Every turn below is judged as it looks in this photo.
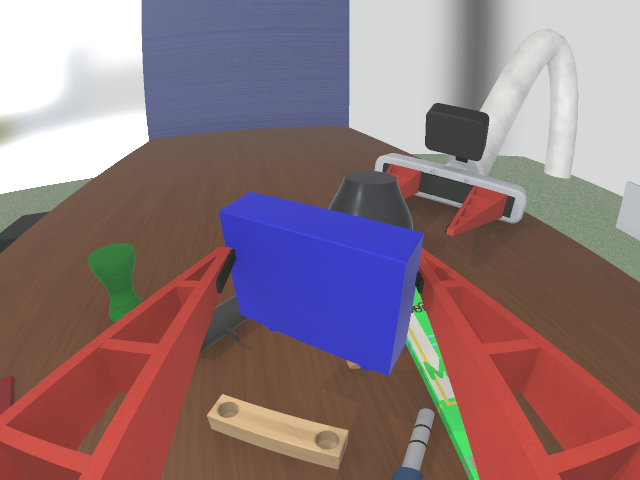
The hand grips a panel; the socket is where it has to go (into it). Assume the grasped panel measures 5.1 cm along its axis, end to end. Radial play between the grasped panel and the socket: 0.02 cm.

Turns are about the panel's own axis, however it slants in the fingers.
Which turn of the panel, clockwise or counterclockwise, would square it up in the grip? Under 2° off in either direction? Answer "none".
counterclockwise
